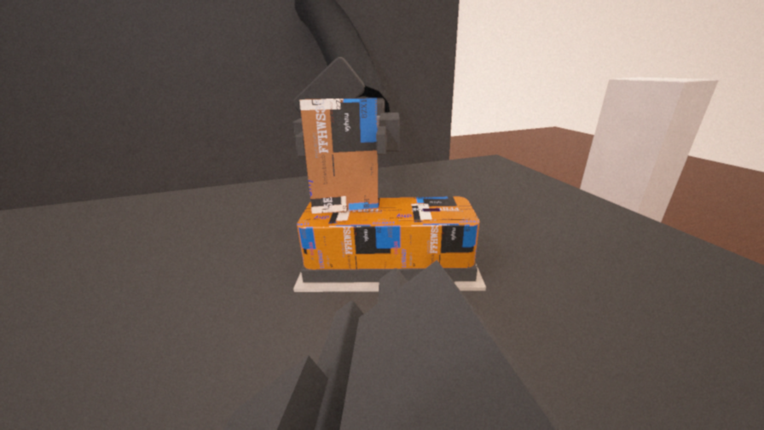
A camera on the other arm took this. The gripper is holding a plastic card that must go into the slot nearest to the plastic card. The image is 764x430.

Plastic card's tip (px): (345, 210)
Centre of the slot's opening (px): (349, 211)
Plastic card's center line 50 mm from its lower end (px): (342, 149)
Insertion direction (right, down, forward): [0.03, 0.90, 0.44]
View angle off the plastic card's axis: 67°
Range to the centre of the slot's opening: 26.3 cm
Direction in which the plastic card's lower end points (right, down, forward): [0.01, 0.91, 0.41]
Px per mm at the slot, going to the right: 1.2
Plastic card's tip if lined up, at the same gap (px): (349, 207)
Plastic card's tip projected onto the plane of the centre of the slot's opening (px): (346, 214)
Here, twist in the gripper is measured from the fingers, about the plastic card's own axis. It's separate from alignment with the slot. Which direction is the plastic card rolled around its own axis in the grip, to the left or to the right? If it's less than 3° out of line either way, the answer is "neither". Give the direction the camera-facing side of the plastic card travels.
Right
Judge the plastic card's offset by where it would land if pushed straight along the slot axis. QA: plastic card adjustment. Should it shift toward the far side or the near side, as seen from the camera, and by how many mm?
Far side, 6.5 mm
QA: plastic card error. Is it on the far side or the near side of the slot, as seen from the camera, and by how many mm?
Near side, 6.5 mm
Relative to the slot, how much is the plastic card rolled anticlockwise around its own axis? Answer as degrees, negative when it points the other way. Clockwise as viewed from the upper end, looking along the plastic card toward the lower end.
13
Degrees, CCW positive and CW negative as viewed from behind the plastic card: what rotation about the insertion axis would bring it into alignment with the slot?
-13°
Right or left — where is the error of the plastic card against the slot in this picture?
Left
